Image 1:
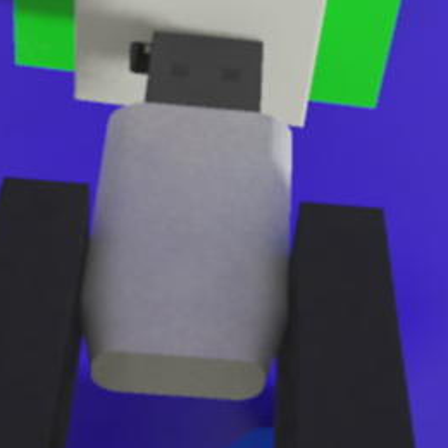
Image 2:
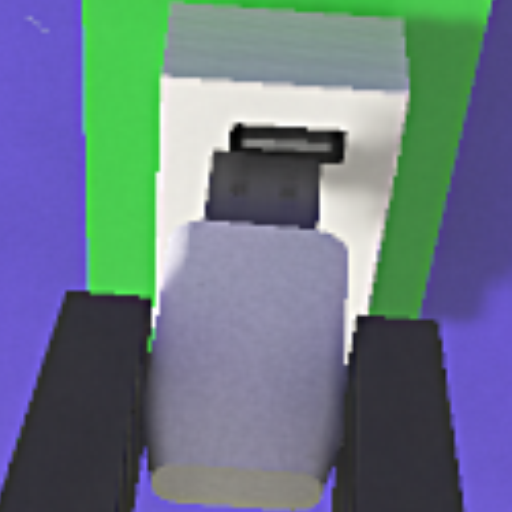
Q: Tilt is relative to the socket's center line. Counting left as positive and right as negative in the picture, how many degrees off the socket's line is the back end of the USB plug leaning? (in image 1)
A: -3°
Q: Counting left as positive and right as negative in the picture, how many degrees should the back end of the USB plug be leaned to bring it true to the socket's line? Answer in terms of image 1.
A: 3°
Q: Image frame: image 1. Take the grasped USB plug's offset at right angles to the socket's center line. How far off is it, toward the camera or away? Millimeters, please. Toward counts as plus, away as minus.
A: +3.3 mm
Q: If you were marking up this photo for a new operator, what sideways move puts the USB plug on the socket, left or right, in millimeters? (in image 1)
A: Left, 2.0 mm
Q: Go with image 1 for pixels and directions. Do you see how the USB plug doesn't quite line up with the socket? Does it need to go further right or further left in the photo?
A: It needs to go further left.
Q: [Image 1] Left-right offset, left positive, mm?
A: -2.0 mm
